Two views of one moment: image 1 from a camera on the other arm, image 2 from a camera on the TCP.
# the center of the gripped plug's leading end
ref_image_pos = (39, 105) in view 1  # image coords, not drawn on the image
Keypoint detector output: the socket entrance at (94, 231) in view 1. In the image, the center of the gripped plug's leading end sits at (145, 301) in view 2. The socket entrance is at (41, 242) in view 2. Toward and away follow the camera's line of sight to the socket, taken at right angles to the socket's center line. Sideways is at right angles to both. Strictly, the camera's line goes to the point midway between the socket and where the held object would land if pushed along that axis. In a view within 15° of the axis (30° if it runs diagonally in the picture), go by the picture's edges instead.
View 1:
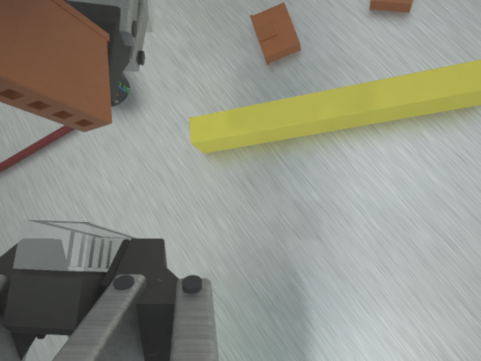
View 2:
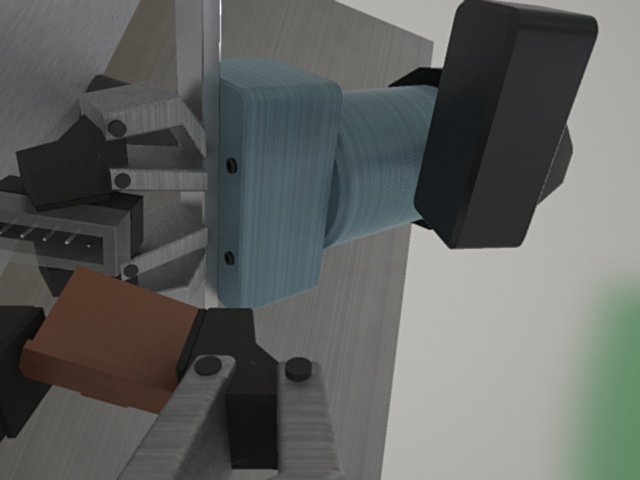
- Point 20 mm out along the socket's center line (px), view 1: (104, 162)
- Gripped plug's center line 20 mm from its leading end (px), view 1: (37, 18)
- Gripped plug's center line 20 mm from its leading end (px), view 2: (118, 369)
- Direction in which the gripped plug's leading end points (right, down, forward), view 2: [0.01, -0.61, 0.79]
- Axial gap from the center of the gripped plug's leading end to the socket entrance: 21.0 mm
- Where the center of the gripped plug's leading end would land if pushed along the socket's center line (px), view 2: (170, 258)
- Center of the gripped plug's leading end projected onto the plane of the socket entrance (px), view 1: (19, 209)

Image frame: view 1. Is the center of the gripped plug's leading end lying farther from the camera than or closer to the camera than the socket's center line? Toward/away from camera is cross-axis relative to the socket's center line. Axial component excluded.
Closer

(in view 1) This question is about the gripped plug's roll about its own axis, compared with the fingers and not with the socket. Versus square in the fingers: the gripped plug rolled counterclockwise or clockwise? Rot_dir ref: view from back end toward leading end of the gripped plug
Clockwise

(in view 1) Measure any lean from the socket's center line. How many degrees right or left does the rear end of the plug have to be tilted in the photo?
10° right.

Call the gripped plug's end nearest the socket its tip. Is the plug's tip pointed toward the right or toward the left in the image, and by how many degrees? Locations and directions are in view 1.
Toward the right, 10°

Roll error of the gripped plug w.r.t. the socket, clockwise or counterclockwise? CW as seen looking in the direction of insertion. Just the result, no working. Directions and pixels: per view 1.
Clockwise

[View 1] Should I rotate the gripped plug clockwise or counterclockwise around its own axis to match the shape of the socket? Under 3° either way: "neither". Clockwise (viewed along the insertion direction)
Counterclockwise
